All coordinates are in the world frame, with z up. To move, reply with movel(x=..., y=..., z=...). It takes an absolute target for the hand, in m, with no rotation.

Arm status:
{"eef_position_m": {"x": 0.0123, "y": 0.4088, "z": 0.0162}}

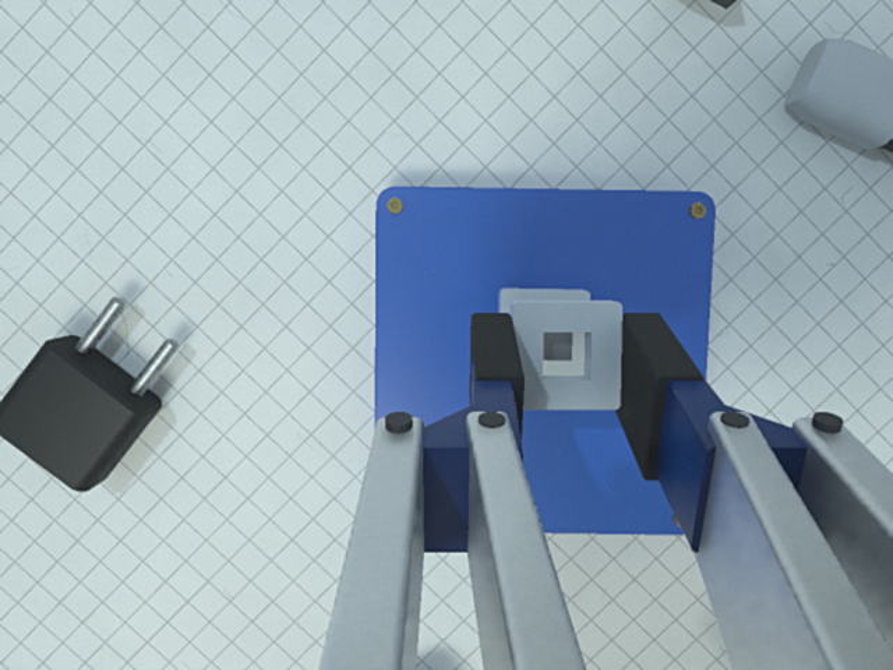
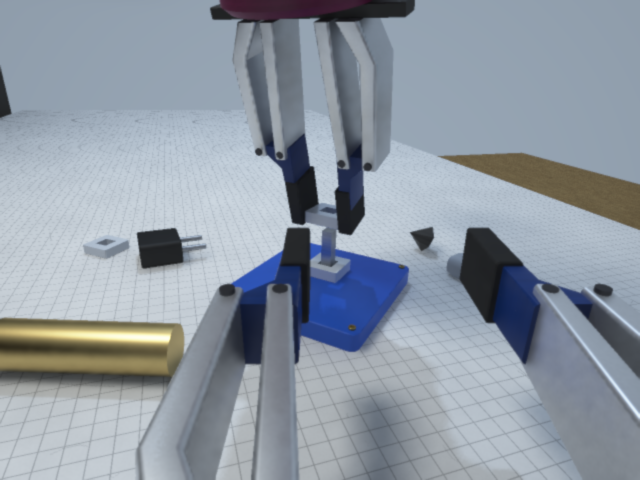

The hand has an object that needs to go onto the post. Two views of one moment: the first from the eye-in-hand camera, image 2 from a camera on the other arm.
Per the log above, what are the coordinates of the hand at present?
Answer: {"x": 0.0123, "y": 0.4088, "z": 0.0162}
